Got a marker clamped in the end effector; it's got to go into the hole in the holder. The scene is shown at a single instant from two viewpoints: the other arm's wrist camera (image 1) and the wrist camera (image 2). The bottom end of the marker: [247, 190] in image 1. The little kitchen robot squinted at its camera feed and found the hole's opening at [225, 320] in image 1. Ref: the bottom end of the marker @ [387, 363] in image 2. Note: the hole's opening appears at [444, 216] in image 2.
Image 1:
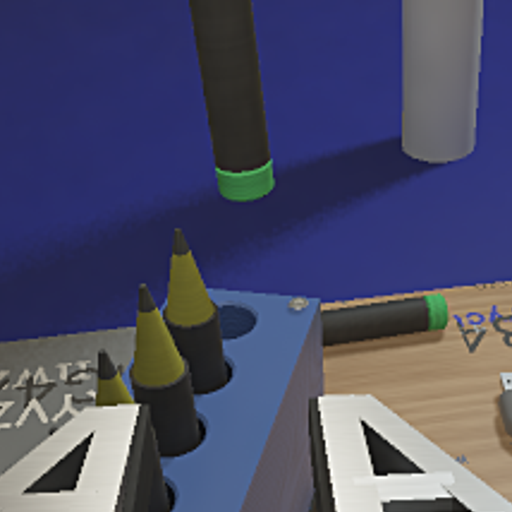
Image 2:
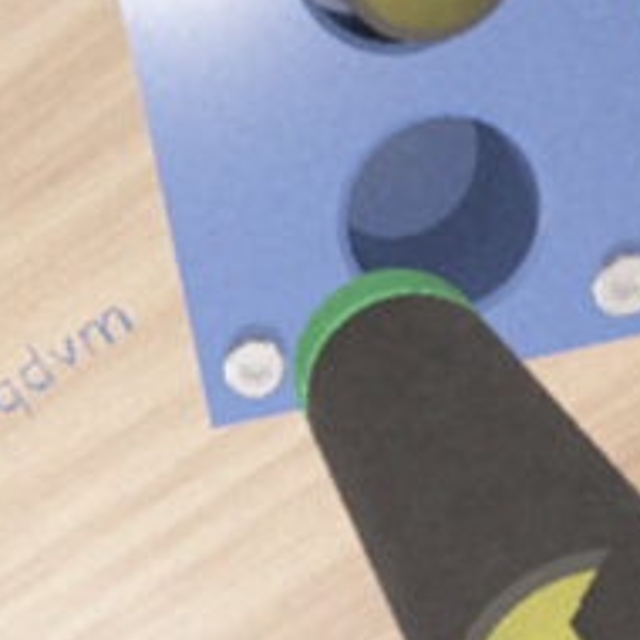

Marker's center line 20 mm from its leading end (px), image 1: [236, 118]
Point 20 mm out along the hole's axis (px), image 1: [217, 262]
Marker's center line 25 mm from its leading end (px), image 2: [452, 463]
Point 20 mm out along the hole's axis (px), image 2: [476, 257]
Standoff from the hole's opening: 42 mm
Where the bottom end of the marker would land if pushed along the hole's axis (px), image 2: [339, 256]
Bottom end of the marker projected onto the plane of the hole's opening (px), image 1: [259, 320]

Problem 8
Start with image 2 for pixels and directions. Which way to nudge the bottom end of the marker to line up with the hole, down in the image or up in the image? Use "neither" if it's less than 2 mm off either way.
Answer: Up

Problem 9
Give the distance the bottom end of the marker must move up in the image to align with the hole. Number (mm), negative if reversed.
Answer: 4

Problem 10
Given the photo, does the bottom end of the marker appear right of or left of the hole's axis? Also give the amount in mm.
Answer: 10 mm left

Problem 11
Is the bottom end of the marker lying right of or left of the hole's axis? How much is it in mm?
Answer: 10 mm left

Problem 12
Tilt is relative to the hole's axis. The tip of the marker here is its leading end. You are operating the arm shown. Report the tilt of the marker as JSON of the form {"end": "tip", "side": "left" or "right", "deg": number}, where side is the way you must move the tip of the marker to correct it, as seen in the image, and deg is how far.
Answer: {"end": "tip", "side": "right", "deg": 3}
